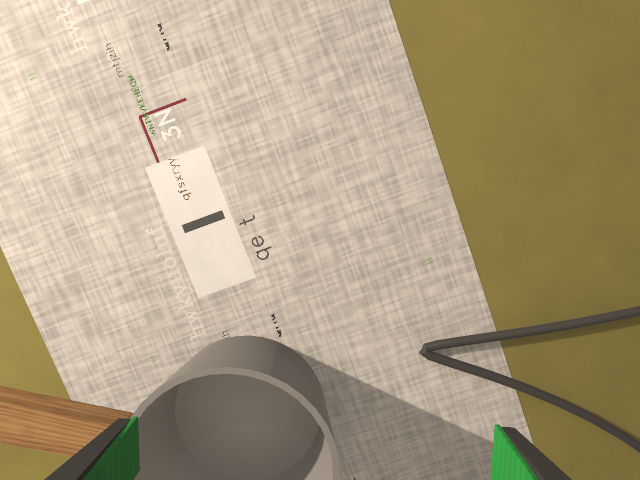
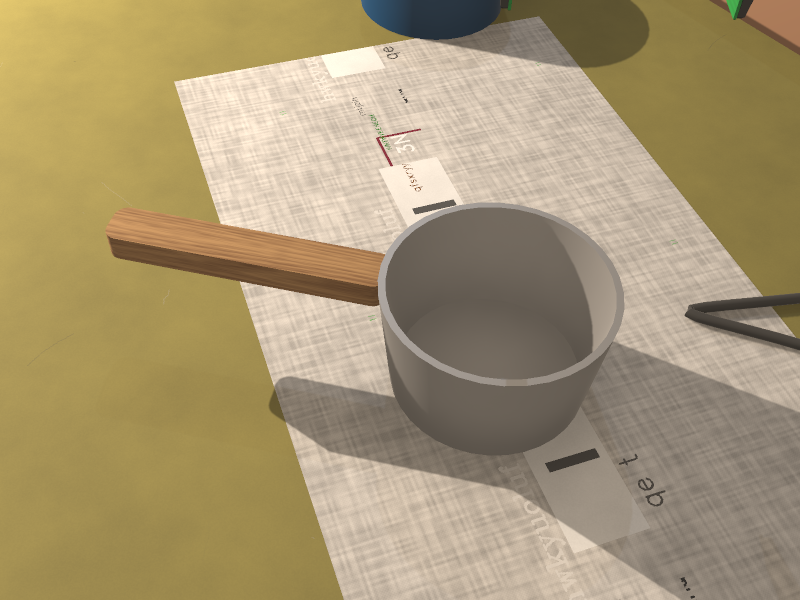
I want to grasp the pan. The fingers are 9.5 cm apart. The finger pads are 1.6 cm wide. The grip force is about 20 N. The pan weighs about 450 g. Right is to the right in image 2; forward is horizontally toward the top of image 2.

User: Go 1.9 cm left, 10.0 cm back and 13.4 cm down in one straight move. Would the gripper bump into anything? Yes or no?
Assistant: No
